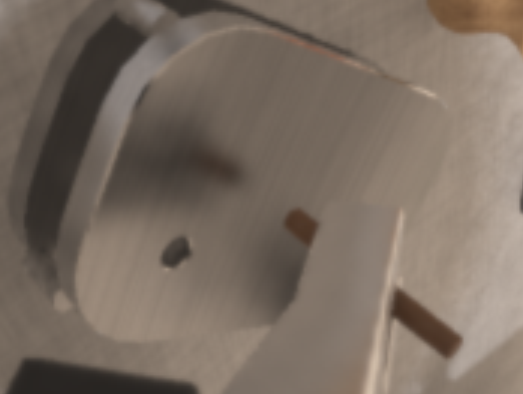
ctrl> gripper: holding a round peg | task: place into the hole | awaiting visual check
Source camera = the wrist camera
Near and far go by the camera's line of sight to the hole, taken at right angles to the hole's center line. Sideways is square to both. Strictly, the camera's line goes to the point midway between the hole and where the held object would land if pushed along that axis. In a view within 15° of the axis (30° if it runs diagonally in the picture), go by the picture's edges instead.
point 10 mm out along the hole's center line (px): (215, 287)
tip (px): (291, 217)
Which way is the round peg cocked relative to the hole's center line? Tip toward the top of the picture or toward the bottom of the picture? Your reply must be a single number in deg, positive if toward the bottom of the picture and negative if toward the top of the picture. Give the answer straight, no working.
-3
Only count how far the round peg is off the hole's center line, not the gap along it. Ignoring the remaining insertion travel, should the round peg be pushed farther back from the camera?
No.
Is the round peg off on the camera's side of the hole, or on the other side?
the other side
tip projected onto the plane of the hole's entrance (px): (264, 197)
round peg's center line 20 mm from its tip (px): (379, 288)
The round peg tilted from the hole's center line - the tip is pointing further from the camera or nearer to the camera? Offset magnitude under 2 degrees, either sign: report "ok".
nearer
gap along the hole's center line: 7.1 mm
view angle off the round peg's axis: 61 degrees
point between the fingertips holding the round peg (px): (364, 256)
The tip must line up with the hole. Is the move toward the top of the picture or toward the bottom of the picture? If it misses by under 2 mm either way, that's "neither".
down
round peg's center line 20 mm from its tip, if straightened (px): (379, 280)
